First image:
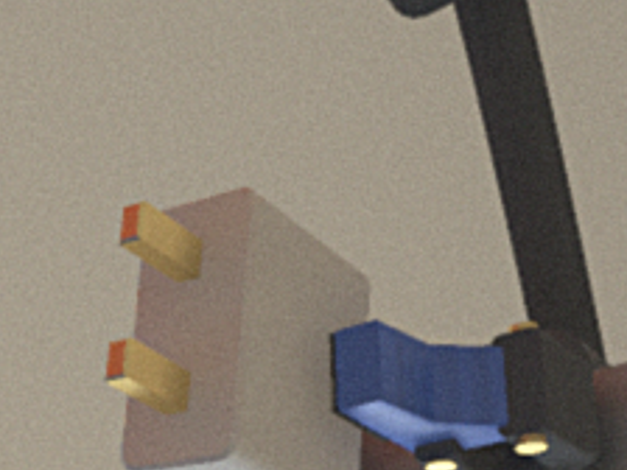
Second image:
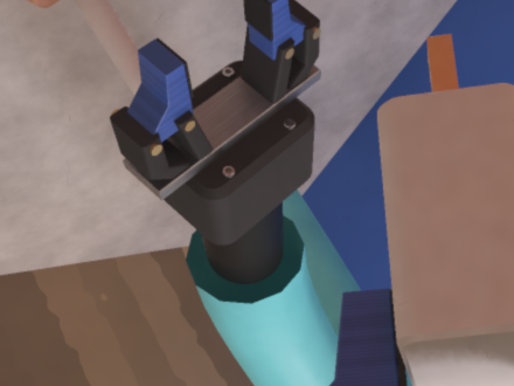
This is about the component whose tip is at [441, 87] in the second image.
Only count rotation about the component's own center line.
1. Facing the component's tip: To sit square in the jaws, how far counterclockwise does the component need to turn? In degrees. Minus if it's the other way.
+5
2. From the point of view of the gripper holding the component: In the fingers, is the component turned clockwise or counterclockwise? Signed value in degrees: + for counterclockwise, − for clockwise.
+5
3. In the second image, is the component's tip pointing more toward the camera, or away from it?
away
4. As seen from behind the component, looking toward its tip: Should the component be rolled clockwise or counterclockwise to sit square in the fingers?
clockwise
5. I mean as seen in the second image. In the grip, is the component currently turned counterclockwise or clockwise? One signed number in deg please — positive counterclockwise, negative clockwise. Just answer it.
+5
